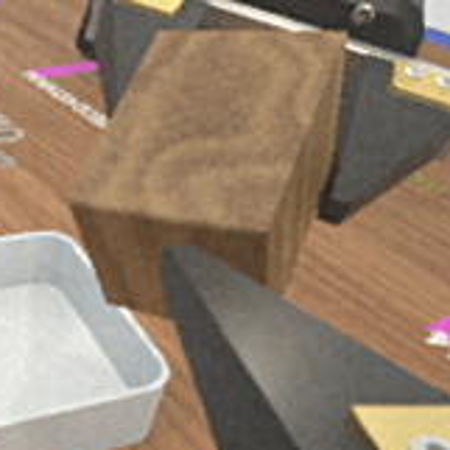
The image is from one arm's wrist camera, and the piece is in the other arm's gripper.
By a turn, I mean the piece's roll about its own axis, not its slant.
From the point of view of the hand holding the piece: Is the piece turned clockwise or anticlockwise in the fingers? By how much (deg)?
20 degrees clockwise
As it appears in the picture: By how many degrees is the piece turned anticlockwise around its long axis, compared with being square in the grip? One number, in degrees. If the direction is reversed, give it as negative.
20
